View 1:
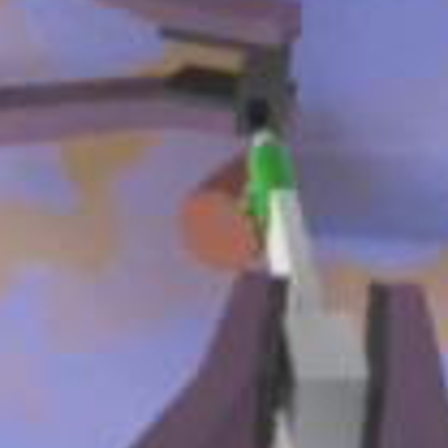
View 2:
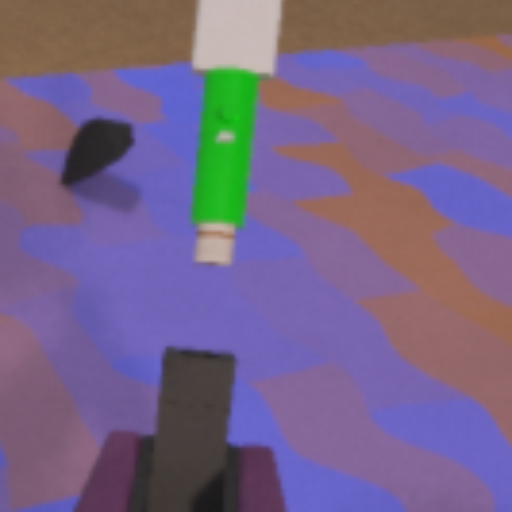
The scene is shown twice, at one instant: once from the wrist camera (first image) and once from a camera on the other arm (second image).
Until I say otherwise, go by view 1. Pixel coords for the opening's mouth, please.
(258, 111)
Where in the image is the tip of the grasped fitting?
(264, 145)
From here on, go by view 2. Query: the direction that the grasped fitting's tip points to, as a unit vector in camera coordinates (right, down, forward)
[-0.10, 0.99, 0.02]
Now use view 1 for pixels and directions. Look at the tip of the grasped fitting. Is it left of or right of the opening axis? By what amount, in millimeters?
2.1 mm right
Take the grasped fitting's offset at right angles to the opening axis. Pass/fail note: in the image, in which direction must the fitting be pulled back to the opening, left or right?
Left
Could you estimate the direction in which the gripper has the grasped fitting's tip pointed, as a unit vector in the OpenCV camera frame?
[-0.08, -0.50, 0.86]
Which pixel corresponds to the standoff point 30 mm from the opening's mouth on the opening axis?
(238, 201)
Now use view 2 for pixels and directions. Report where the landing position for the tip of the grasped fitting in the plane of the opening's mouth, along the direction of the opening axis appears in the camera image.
(203, 352)
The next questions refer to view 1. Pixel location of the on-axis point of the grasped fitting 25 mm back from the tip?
(283, 228)
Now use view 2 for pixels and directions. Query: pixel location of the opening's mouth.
(199, 354)
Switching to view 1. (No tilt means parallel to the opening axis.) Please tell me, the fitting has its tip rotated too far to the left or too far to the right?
Too far to the left.
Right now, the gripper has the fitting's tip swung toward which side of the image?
Left
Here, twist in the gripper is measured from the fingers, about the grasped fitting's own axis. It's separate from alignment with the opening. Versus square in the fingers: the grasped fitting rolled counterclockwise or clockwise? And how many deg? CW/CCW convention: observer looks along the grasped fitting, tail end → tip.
Hard to tell from this view: somewhere between 30 degrees clockwise and 5 degrees counterclockwise. A closer look or another angle would help.
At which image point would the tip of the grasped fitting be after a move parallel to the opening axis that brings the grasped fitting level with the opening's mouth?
(271, 114)
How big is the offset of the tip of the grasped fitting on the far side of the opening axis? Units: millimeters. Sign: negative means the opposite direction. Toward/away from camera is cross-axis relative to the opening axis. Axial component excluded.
0.1
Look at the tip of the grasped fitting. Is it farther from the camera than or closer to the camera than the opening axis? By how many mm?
0.1 mm farther
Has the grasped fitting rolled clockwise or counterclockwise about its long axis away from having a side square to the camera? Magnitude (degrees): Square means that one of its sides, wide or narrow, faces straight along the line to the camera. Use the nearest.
Can't tell exactly from this view: somewhere between 39 degrees clockwise and 1 degree clockwise. A closer look or another angle would help.
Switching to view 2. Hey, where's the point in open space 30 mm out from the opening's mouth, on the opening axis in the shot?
(226, 106)
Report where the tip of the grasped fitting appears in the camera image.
(212, 263)
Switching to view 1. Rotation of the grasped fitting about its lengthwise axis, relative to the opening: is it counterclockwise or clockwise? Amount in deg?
Can't tell exactly from this view: somewhere between 20 degrees clockwise and 14 degrees counterclockwise. I'd look again from closer, or from another side.
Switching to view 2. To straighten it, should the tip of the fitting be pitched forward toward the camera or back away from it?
The tip should be pitched back away from the camera.
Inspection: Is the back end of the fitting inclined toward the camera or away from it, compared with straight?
The back end is inclined 11° away from the camera.
